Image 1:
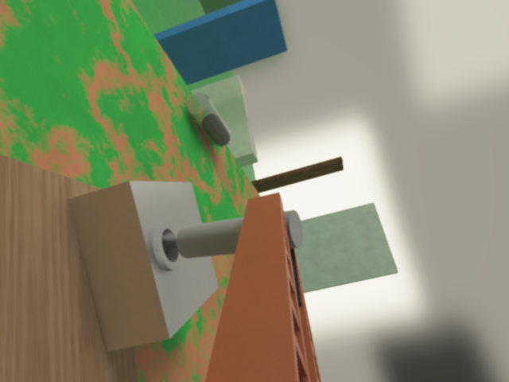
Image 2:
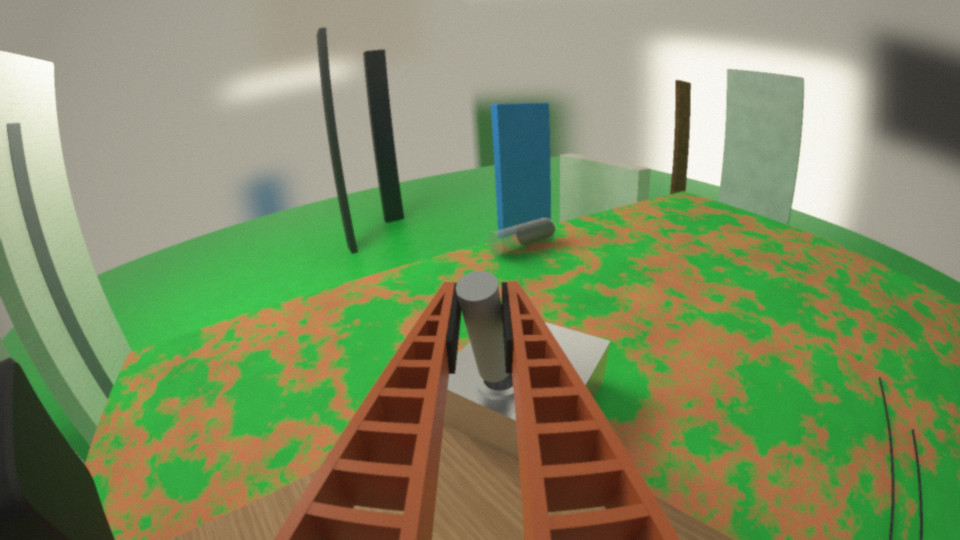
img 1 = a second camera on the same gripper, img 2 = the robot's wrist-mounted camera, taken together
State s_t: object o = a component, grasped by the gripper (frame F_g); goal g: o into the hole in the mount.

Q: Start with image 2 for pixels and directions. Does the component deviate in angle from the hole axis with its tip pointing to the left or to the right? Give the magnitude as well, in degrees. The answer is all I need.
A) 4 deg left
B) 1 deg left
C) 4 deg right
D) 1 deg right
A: C
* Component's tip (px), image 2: (494, 368)
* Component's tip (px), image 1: (186, 242)
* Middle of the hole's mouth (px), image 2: (500, 378)
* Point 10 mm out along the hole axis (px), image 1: (189, 240)
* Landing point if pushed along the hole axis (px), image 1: (166, 247)
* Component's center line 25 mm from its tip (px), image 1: (233, 236)
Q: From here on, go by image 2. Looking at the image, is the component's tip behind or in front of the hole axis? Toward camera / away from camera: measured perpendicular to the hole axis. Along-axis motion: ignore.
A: In front
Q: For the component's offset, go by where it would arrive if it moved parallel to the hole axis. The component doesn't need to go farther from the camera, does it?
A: Yes, it does.
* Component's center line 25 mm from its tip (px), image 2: (487, 335)
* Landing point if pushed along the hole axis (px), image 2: (495, 384)
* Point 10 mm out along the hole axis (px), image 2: (499, 363)
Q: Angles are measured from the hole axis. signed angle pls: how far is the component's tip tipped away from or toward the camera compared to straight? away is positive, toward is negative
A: +15°
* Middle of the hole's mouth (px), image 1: (170, 245)
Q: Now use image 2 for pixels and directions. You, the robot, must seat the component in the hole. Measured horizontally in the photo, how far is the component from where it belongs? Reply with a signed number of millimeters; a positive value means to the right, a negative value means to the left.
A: -2.5 mm
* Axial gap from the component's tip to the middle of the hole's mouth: 10.2 mm
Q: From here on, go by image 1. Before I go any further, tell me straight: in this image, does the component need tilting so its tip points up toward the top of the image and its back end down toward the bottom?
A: No
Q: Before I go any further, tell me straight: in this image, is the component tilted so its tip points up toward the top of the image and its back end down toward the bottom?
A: Yes
